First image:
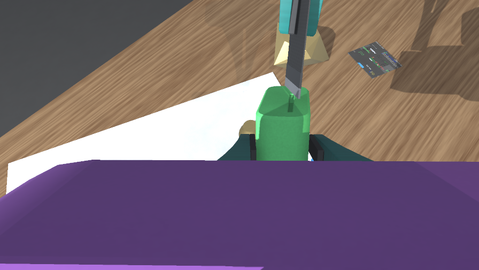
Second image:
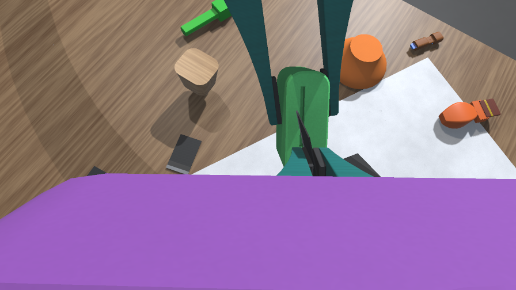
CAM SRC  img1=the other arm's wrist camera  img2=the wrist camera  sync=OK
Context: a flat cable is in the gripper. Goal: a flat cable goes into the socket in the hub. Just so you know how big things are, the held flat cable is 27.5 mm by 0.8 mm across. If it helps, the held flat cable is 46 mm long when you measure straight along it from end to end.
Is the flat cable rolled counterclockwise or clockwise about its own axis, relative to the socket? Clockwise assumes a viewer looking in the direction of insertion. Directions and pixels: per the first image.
counterclockwise
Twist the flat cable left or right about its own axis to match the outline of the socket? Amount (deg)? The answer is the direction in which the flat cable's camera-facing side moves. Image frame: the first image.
left, 14°
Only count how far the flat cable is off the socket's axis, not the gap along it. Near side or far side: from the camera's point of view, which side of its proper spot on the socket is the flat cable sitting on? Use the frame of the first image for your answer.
Far side
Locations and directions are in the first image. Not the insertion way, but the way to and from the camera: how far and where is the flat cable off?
9.7 mm too far from the camera
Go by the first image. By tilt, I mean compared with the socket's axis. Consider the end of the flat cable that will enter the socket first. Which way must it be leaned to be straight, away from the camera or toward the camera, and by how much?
Away from the camera, 2°
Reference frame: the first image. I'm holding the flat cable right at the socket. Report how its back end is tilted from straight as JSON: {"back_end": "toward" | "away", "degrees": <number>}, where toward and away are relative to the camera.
{"back_end": "away", "degrees": 2}
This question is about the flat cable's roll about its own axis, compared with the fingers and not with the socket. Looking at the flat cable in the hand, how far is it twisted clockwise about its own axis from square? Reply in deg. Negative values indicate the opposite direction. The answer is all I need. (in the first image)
-13
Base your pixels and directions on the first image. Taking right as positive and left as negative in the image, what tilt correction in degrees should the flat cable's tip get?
4°
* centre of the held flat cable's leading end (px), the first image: (291, 91)
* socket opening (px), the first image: (291, 102)
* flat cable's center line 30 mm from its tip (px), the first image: (299, 17)
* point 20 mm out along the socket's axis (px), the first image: (293, 51)
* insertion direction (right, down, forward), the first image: [0.02, 0.94, 0.34]
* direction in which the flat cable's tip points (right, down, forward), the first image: [-0.05, 0.94, 0.32]
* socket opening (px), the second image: (302, 117)
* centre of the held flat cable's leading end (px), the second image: (302, 139)
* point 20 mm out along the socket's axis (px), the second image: (310, 126)
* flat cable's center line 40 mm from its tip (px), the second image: (314, 169)
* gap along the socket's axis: 2.1 mm
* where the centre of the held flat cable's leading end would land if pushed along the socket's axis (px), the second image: (301, 137)
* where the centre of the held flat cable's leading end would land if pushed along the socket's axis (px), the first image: (291, 96)
